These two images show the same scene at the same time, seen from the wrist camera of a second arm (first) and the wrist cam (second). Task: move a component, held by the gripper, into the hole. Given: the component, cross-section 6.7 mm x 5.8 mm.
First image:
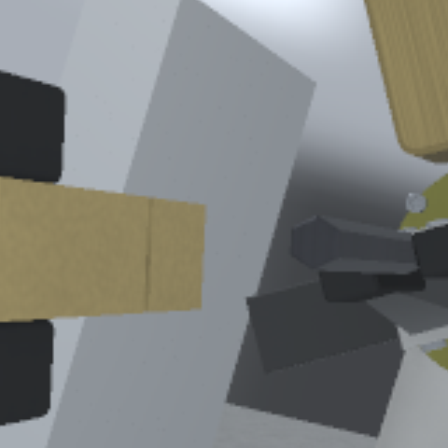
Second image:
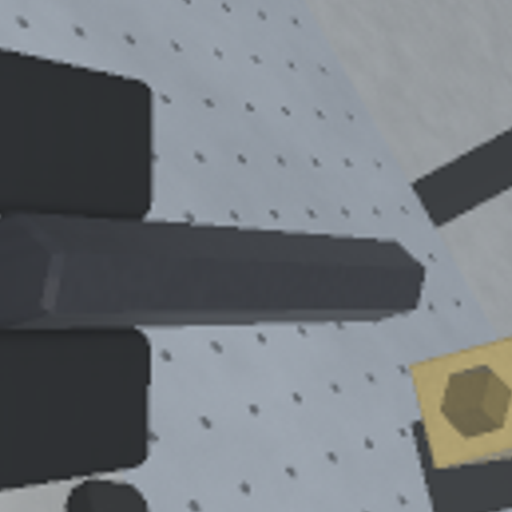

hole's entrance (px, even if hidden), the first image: x=158, y=255
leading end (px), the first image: x=313, y=242
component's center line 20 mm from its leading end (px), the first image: x=371, y=249
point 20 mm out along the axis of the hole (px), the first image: x=257, y=258
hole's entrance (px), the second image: x=476, y=401
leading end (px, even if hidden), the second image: x=390, y=280
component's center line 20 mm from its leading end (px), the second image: x=225, y=276
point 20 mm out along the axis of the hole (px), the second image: x=350, y=408
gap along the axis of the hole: 13.8 mm
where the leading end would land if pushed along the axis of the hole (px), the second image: x=472, y=290
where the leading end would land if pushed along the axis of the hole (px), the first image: x=253, y=237

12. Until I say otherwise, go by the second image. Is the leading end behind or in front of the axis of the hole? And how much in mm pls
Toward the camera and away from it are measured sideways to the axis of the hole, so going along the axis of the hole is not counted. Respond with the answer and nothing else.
0.8 mm behind

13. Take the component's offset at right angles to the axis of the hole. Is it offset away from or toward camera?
Away
